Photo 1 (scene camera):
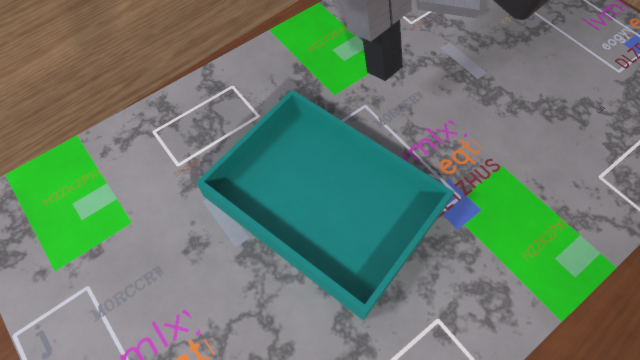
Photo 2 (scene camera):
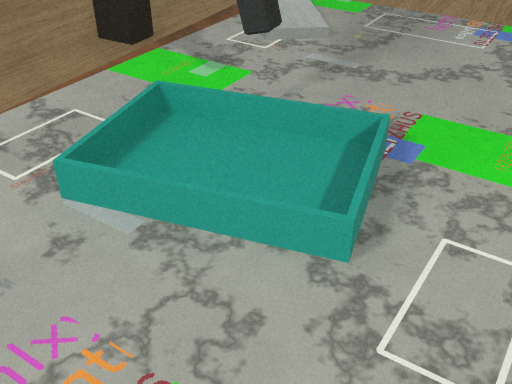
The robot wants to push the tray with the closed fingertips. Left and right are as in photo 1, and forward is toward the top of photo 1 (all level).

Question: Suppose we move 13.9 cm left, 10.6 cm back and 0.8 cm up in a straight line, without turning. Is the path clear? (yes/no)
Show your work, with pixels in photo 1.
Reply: Path of the gripper's tip: (384, 71) to (179, 191)
Height above the table: 5.1 cm to 6.0 cm
Nothing is in the way.
Answer: yes
